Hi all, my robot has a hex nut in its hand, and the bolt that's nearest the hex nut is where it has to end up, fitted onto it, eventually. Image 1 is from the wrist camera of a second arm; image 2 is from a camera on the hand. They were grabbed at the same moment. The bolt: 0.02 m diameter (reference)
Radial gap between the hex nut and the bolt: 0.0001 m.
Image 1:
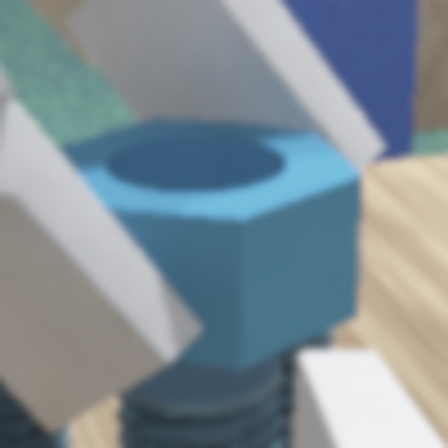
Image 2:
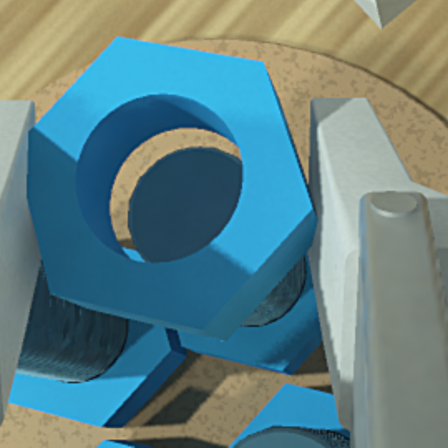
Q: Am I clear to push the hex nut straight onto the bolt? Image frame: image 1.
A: Yes. It's lined up and straight, so guide it straight on.
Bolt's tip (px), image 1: (197, 365)
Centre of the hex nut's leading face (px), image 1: (196, 303)
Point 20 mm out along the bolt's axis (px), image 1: (195, 206)
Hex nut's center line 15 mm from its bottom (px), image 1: (195, 180)
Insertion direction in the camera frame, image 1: [0.06, 0.92, 0.39]
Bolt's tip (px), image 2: (195, 213)
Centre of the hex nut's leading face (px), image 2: (185, 203)
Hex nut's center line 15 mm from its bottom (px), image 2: (161, 180)
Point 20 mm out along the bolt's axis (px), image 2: (167, 184)
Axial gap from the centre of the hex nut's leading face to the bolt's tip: 8.0 mm
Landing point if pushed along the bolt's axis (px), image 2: (195, 214)
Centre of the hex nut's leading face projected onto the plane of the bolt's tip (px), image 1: (196, 365)
